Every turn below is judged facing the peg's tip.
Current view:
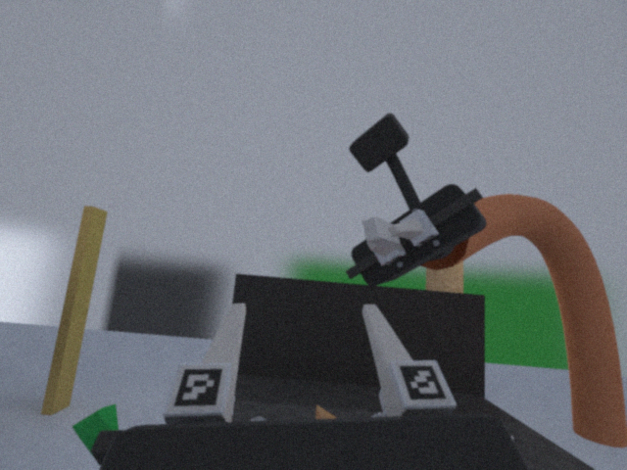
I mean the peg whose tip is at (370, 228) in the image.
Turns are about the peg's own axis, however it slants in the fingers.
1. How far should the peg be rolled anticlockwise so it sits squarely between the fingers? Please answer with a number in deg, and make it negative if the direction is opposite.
16
